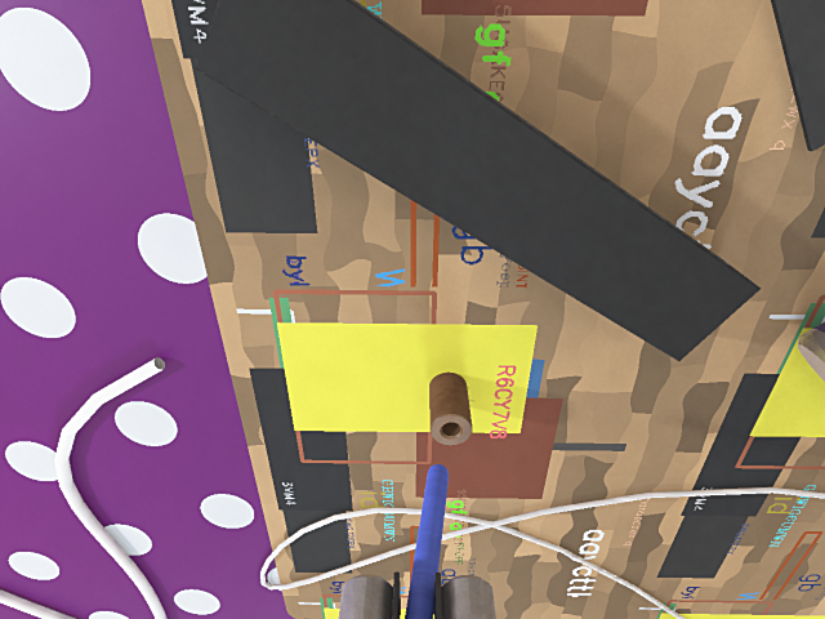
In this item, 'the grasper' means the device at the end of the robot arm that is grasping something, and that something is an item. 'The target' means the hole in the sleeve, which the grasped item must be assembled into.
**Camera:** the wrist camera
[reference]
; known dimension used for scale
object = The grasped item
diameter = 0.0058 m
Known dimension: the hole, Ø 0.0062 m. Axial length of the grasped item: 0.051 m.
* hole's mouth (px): x=451, y=430
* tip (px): x=439, y=466
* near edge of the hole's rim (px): x=451, y=423
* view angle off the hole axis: 45 deg
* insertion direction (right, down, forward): [0.01, -0.51, 0.86]
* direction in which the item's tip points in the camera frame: [0.15, -0.51, 0.84]
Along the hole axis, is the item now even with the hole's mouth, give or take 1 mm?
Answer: no
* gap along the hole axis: 23.2 mm
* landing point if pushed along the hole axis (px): x=436, y=409
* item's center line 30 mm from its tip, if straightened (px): x=444, y=572
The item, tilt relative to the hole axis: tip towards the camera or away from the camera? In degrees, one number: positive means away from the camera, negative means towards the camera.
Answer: 0
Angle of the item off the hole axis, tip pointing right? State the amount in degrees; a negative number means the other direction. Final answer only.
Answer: 8
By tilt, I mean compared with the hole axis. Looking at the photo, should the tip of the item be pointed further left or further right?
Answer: It should be pointed further left.
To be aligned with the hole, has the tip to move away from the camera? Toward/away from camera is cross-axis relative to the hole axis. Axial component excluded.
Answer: yes
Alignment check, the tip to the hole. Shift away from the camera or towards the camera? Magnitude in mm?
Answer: away, 9.6 mm
